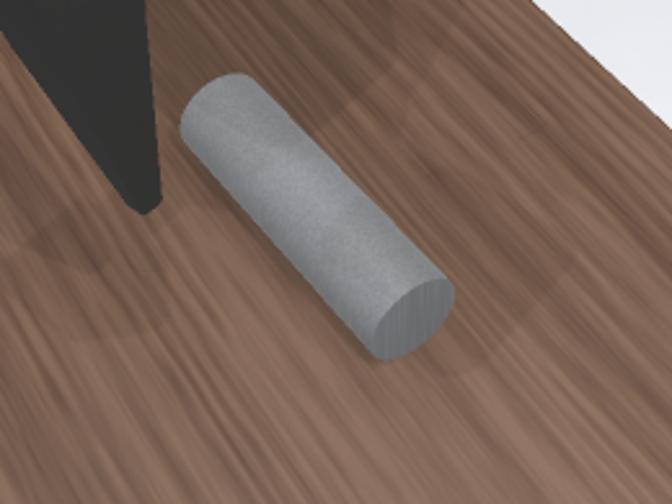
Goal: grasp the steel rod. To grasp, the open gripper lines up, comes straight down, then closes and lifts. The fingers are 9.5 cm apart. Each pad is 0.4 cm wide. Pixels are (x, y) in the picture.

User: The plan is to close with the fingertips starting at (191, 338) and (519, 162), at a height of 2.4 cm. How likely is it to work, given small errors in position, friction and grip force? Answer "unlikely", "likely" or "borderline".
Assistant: unlikely
